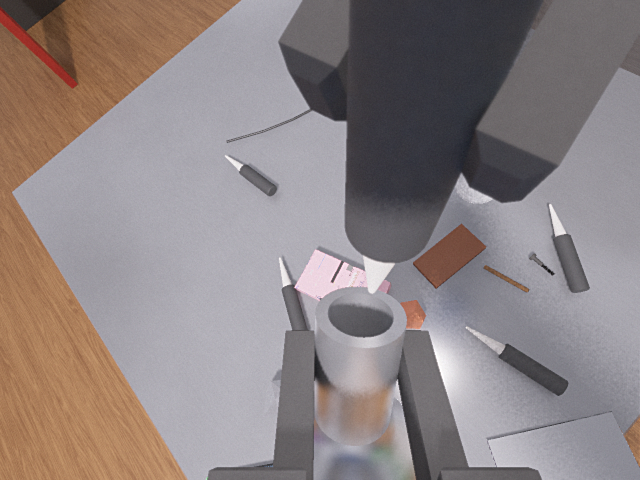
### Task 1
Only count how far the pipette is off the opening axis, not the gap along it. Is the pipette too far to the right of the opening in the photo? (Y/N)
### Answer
Y
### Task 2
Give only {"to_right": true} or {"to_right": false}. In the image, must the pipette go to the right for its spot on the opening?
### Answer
{"to_right": false}
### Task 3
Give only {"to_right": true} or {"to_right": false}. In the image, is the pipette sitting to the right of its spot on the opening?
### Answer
{"to_right": true}
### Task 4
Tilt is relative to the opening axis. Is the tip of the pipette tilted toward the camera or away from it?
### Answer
away
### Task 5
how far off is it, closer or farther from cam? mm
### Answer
farther, 9.0 mm
